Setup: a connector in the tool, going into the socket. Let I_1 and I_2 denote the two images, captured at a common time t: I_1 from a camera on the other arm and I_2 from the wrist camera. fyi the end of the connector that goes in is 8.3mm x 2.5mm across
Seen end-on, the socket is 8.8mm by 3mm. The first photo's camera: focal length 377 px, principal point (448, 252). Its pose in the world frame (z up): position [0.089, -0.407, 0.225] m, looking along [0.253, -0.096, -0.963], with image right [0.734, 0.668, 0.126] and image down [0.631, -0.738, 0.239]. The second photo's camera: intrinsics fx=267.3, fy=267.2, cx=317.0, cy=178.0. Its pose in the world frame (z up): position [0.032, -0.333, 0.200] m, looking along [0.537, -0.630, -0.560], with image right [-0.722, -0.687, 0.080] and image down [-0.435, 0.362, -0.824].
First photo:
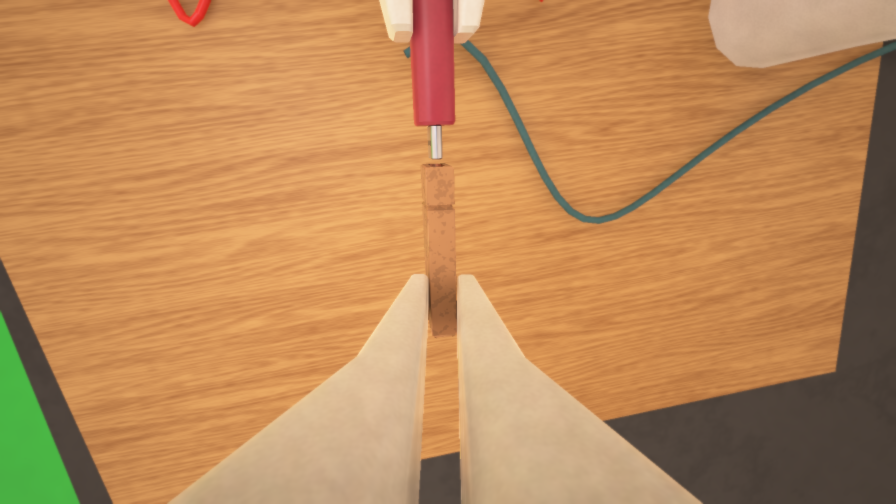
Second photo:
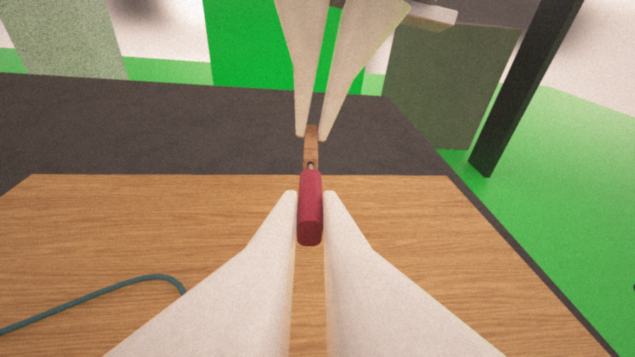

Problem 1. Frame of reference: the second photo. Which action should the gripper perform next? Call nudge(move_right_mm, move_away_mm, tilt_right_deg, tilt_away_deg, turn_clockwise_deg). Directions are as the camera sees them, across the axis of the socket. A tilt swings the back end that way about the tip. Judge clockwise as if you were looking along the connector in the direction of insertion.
nudge(-0.2, 0.1, 0, 0, 0)

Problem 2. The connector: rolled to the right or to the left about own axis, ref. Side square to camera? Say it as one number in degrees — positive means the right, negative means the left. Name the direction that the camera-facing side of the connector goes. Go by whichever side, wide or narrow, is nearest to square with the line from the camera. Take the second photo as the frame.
2
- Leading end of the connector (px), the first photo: (435, 158)
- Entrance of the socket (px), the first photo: (436, 165)
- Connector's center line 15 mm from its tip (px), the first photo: (432, 85)
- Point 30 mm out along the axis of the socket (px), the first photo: (431, 11)
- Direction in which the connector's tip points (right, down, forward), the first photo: [0.03, 0.96, 0.29]
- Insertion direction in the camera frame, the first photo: [0.03, 0.96, 0.29]
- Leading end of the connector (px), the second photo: (310, 172)
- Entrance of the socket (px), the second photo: (310, 170)
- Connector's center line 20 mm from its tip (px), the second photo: (310, 200)
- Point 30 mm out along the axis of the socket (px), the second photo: (309, 216)
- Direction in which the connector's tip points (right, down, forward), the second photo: [-0.01, -0.52, 0.85]
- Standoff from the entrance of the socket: 1.4 mm
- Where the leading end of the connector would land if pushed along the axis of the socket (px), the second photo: (310, 170)
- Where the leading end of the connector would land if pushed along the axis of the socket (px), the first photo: (435, 165)
